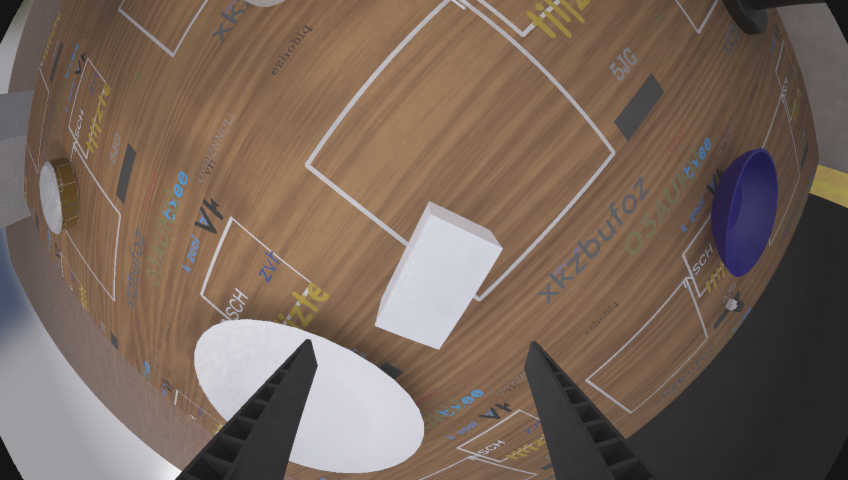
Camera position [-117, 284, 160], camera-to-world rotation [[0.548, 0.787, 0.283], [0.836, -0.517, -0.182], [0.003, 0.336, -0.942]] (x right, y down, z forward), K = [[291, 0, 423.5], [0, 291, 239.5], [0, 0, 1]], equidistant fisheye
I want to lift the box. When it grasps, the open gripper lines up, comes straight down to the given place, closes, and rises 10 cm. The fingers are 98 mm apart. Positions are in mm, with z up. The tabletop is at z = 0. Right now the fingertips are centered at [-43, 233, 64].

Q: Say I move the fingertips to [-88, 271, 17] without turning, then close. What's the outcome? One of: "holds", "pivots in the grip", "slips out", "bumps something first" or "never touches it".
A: slips out

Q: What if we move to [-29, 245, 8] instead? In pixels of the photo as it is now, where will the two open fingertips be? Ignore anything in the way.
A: [369, 301] and [524, 300]

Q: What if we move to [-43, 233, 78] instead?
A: [305, 373] and [536, 375]

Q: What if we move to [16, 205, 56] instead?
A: [355, 421] and [514, 420]

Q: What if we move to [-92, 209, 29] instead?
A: [251, 264] and [424, 270]
